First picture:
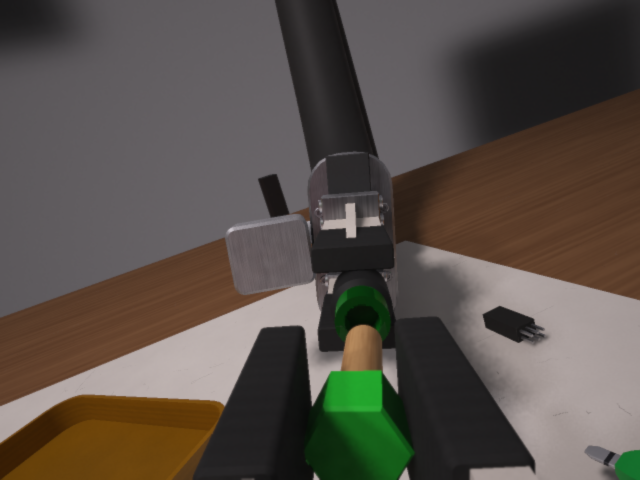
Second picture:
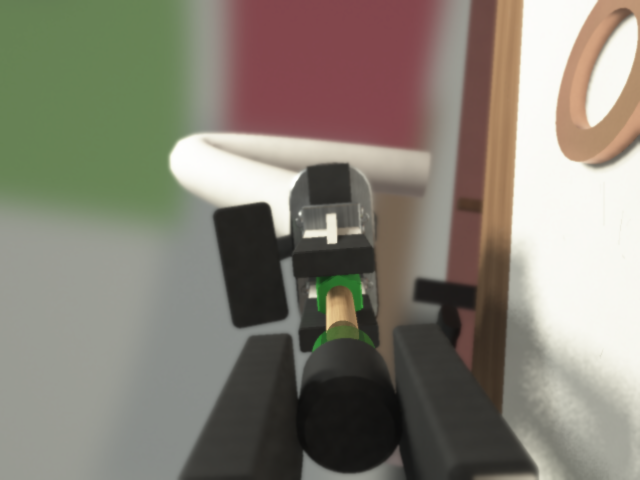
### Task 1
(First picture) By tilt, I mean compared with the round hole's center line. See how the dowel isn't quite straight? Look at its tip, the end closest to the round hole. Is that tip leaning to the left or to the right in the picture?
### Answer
Right
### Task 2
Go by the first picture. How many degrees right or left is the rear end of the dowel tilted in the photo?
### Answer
3° left.
